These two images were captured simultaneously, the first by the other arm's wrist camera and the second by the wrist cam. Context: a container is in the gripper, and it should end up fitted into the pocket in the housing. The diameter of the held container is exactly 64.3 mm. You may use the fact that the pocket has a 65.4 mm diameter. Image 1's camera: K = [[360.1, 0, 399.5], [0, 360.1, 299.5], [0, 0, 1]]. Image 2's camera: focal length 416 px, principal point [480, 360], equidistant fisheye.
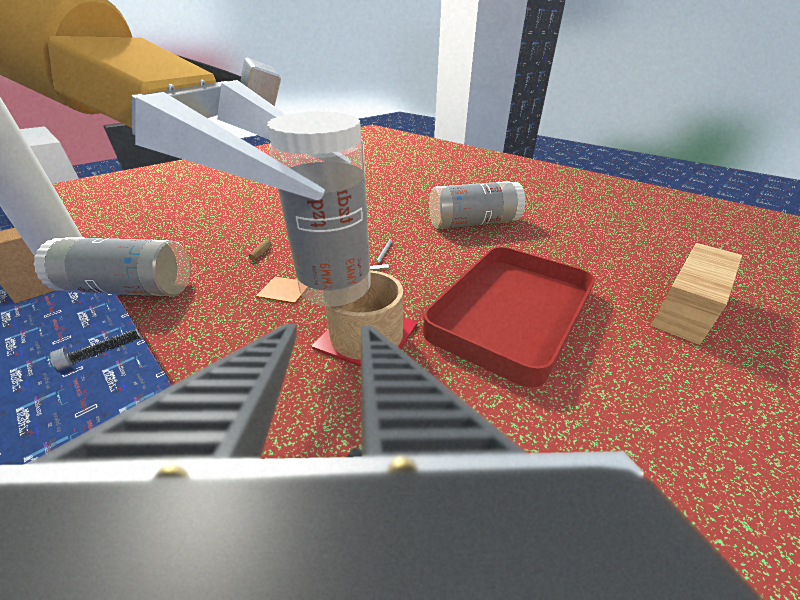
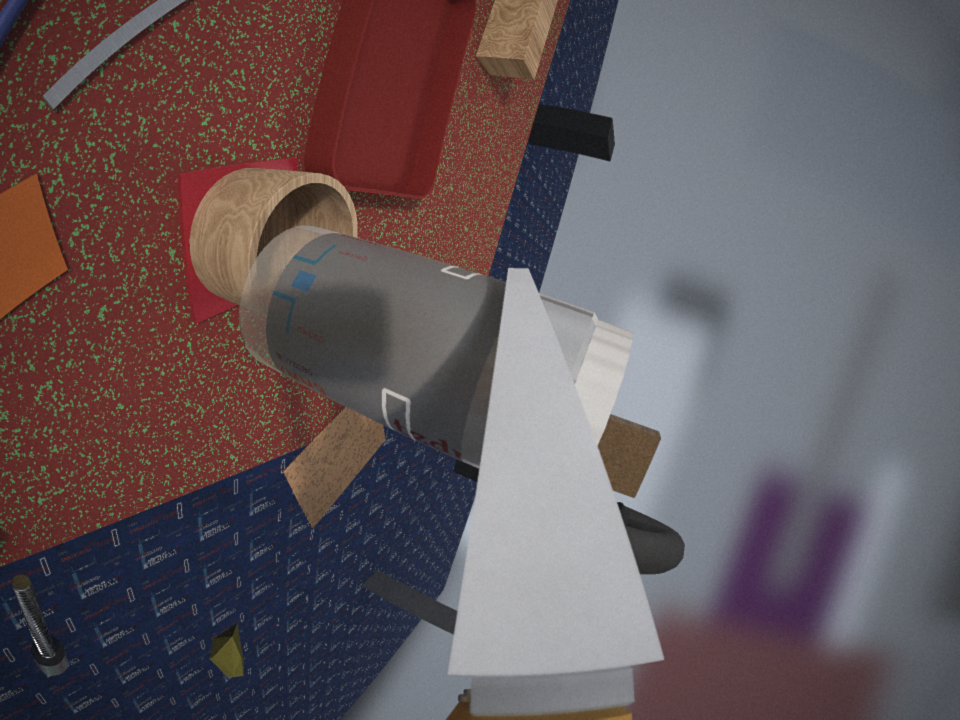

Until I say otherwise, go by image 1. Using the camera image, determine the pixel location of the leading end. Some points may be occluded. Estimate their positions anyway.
[335, 285]
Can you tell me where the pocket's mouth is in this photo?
[363, 290]
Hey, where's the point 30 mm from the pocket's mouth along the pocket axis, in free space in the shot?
[361, 263]
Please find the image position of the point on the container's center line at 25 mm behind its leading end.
[332, 262]
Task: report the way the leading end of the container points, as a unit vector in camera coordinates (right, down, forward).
[-0.01, 0.78, 0.63]
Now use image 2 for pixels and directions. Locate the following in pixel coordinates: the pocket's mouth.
[309, 250]
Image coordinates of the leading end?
[291, 296]
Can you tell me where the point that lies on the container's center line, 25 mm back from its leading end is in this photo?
[333, 312]
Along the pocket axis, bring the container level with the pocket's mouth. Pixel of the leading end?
[278, 291]
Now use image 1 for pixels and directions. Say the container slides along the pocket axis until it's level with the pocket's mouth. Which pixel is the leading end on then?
[336, 293]
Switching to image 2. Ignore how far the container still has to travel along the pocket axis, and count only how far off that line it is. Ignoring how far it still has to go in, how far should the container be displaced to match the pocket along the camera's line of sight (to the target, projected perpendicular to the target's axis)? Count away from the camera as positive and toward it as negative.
+11.7 mm
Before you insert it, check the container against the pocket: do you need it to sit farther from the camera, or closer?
Farther
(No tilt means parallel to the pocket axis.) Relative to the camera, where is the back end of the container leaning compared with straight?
Away from the camera
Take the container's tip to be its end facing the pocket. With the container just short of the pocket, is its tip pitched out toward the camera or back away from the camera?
Out toward the camera
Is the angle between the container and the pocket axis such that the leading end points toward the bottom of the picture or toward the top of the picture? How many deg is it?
1 degree up
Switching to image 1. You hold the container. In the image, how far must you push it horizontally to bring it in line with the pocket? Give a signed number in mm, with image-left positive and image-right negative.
-25.2 mm
